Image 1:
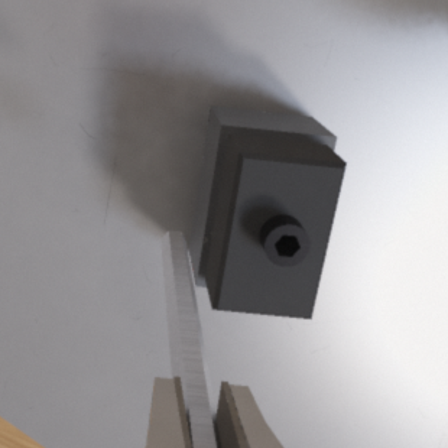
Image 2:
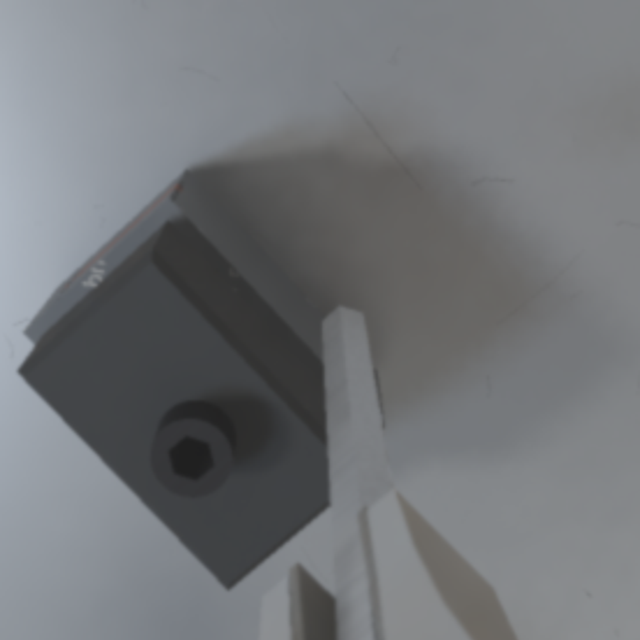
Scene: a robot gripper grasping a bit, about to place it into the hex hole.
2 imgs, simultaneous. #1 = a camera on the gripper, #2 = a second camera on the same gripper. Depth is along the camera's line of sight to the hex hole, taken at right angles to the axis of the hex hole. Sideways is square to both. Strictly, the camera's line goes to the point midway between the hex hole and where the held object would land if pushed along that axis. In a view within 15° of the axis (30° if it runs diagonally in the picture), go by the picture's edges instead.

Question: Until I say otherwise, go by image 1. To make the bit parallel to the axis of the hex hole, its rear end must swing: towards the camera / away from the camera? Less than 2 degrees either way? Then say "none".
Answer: none
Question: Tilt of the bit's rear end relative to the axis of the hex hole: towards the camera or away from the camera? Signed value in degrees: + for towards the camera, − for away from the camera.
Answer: 0.7
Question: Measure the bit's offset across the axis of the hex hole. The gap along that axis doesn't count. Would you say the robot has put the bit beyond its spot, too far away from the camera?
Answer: No
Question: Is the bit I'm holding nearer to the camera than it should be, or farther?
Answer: It's nearer than it should be.
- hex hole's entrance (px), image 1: [287, 246]
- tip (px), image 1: [173, 240]
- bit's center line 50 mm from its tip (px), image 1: [187, 348]
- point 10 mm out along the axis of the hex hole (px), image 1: [296, 262]
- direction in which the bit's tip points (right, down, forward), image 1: [0.03, -0.31, 0.95]
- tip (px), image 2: [344, 327]
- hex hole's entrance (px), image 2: [191, 458]
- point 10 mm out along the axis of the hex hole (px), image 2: [183, 488]
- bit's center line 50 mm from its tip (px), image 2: [361, 484]
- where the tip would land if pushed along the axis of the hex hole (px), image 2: [344, 321]
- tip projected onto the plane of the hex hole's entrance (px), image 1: [172, 236]
